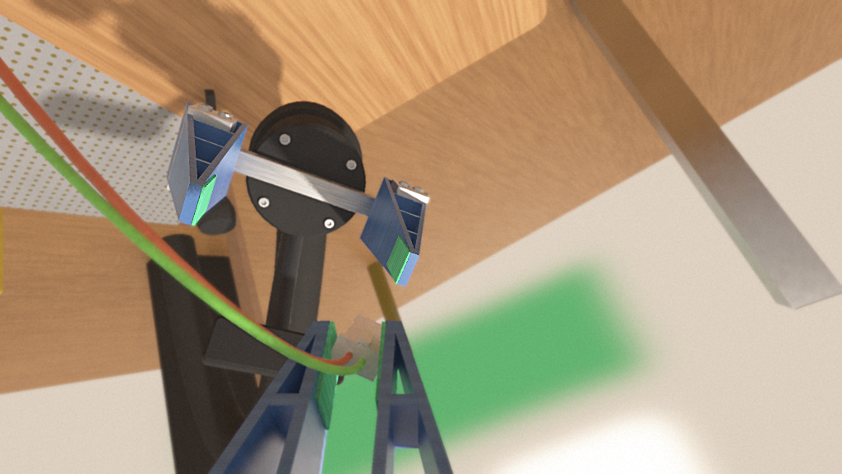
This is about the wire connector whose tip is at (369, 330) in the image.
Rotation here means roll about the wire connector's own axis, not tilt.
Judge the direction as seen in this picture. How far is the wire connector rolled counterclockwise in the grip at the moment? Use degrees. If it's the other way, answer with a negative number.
-25
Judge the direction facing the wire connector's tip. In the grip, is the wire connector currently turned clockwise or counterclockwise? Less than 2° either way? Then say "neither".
counterclockwise
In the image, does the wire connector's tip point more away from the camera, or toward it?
away
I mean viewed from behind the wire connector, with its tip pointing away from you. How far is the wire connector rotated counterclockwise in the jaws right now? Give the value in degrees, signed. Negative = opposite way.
-25
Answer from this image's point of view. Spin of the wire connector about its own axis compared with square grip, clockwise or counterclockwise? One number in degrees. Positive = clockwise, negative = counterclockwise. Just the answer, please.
25
